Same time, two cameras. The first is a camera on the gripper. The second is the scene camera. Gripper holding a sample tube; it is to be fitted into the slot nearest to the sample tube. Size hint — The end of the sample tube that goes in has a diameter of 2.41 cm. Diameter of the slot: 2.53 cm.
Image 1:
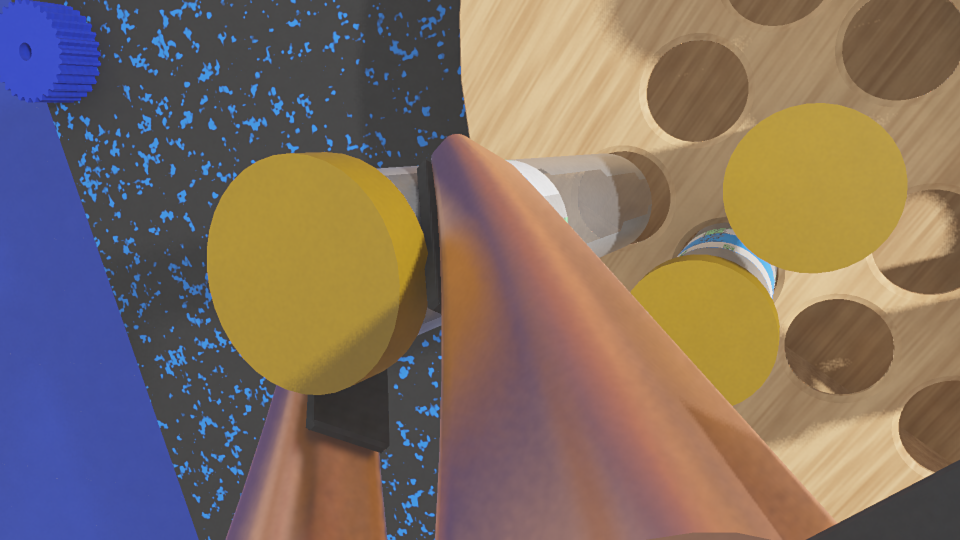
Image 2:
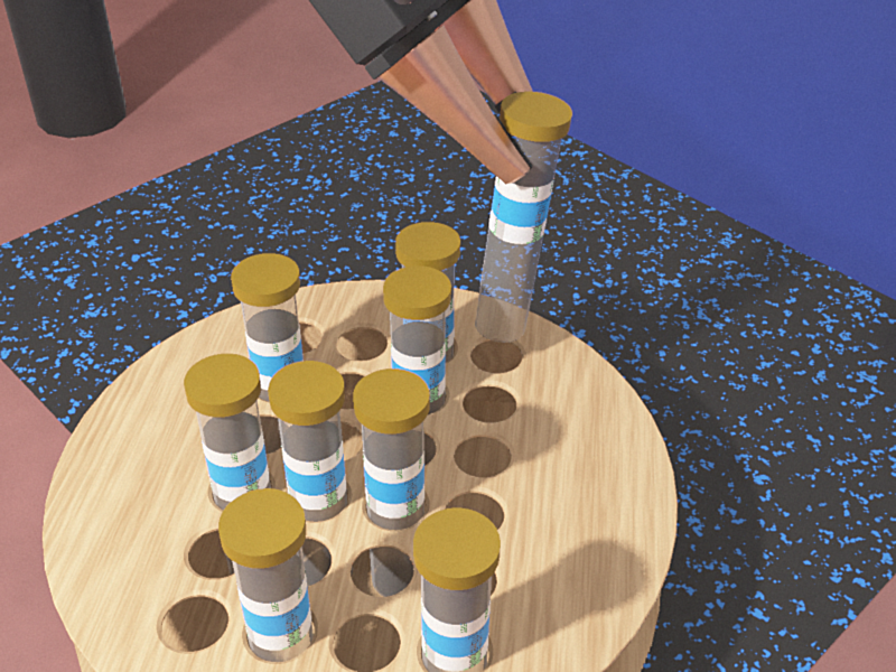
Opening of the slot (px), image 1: [621, 199]
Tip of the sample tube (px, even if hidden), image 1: [604, 202]
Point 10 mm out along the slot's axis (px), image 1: [613, 203]
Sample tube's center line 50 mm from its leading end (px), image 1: [522, 222]
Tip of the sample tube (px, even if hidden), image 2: [499, 327]
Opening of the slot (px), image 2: [496, 353]
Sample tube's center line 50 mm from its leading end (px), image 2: [514, 241]
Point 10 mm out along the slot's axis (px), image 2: [497, 338]
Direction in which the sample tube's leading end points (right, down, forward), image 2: [-0.10, 0.76, 0.65]
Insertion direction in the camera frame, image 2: [-0.01, 0.75, 0.66]
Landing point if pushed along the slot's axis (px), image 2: [498, 354]
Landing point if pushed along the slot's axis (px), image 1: [619, 195]

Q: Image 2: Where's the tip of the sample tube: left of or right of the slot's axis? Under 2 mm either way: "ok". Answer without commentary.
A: ok

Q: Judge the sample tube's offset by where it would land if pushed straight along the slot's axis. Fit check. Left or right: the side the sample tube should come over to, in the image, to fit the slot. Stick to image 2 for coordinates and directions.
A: Left

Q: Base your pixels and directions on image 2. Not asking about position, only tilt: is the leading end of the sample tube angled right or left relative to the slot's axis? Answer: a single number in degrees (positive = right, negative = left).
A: -5

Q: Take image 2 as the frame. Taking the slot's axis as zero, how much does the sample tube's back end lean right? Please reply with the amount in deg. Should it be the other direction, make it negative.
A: 5

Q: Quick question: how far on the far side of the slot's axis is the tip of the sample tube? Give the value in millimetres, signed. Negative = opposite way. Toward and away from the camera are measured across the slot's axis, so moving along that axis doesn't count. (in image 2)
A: -1

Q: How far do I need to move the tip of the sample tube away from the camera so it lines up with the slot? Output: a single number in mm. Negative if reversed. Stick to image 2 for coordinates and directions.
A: 1

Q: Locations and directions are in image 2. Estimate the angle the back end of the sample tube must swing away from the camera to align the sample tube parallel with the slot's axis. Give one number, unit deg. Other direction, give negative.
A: -1

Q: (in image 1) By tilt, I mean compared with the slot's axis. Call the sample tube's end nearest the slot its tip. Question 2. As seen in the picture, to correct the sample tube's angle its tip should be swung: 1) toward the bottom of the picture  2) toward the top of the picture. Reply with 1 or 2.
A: 2

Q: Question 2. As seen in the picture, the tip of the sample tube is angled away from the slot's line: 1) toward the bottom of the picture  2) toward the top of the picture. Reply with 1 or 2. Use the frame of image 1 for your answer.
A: 1

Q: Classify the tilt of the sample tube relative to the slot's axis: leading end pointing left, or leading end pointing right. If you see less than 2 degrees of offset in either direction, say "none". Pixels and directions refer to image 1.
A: Right

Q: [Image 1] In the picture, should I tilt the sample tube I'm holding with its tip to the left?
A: Yes
